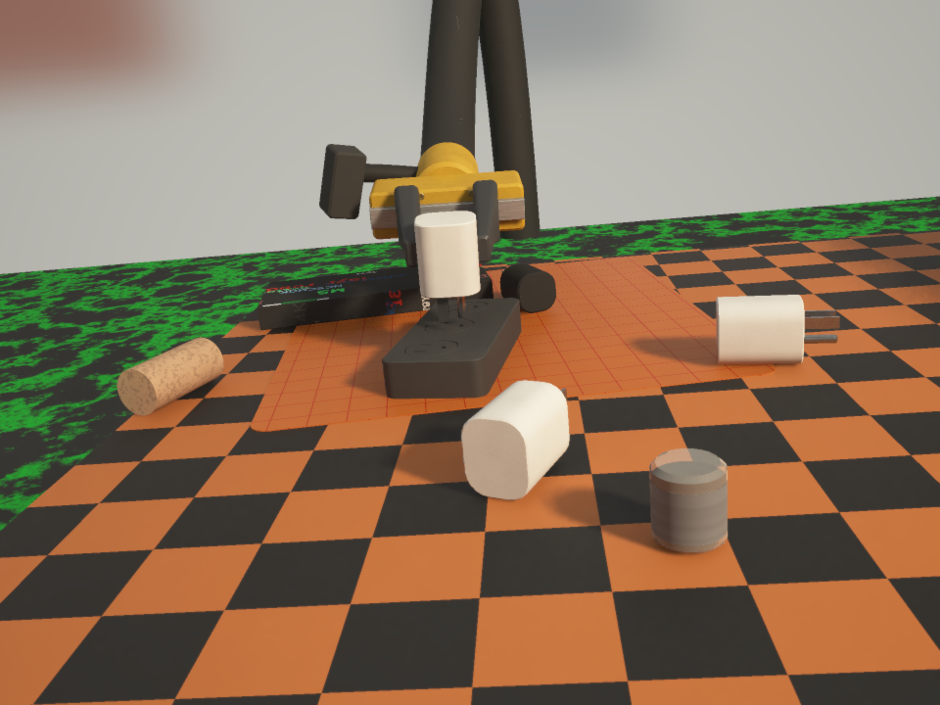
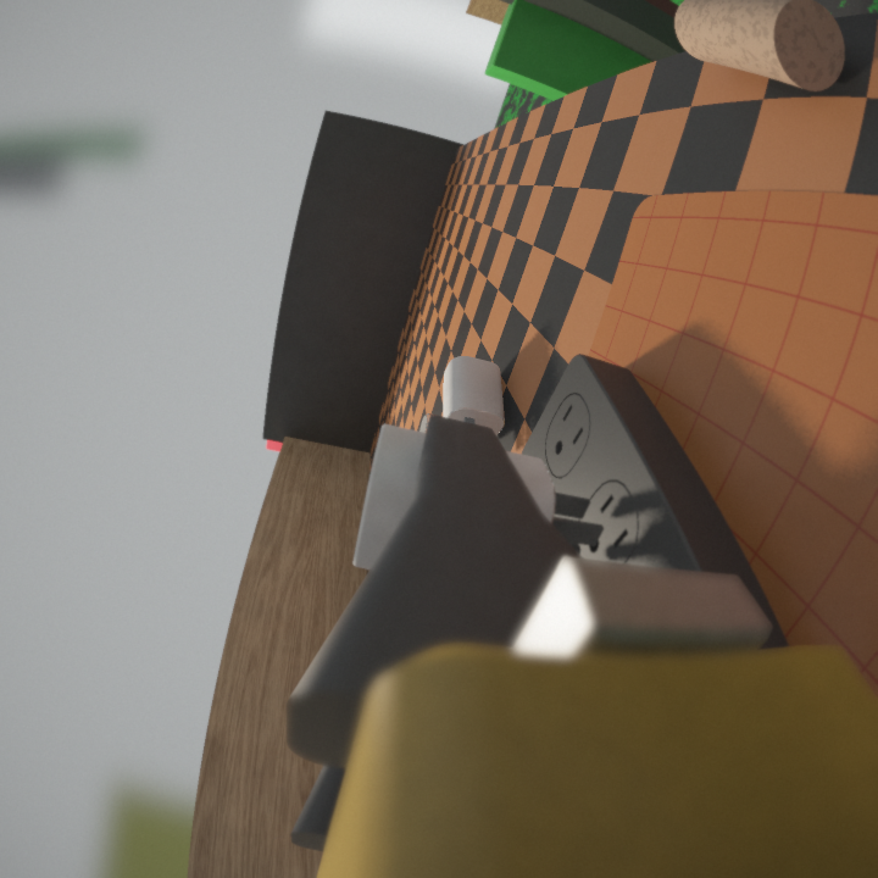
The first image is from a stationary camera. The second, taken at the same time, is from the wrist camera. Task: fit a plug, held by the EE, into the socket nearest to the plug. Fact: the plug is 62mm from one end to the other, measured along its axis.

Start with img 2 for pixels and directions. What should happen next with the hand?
Swing the plug's back end 3 deg down in the image and 6 deg toward the camera, pivoting on its tip. Turn it 13 deg clockwise, as seen from its back end. Move the plug 0.17 cm up in the image and 0.19 cm toward the camera. Then push it straight in.
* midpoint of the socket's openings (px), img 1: (449, 325)
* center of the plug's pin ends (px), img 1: (452, 317)
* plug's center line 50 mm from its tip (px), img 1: (446, 238)
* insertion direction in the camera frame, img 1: [0.09, 0.95, 0.30]
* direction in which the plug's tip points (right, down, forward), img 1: [0.06, 0.91, 0.41]
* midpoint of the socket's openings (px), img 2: (604, 532)
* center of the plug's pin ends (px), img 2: (585, 536)
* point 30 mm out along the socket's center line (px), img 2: (511, 520)
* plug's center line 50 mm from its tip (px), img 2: (413, 504)
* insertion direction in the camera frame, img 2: [0.95, 0.19, 0.24]
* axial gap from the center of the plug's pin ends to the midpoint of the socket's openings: 0.50 cm
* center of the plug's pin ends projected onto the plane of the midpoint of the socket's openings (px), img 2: (599, 537)
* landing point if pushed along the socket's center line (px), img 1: (453, 325)

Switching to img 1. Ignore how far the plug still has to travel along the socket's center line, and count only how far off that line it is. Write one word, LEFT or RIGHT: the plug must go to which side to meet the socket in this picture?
LEFT

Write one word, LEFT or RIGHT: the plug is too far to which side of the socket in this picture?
RIGHT
